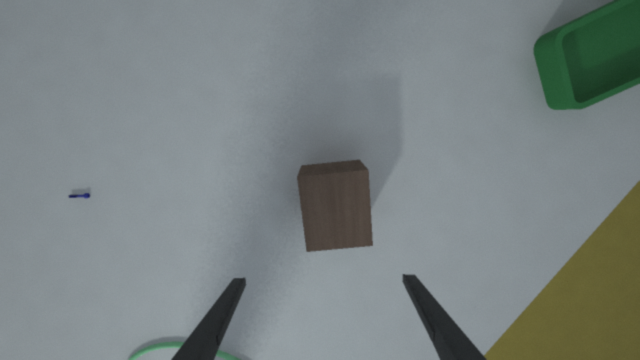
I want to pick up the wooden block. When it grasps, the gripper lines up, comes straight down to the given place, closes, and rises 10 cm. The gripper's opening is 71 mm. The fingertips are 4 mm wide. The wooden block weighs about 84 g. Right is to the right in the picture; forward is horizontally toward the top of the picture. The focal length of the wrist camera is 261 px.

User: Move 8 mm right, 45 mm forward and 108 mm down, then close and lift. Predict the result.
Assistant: The fingers miss it, and close on air.

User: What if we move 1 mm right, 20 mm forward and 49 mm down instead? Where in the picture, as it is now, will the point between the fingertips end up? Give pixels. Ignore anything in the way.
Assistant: (324, 202)

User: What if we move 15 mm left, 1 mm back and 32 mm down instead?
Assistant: (297, 246)

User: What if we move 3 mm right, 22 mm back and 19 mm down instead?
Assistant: (328, 292)

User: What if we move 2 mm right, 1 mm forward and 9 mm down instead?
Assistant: (327, 266)
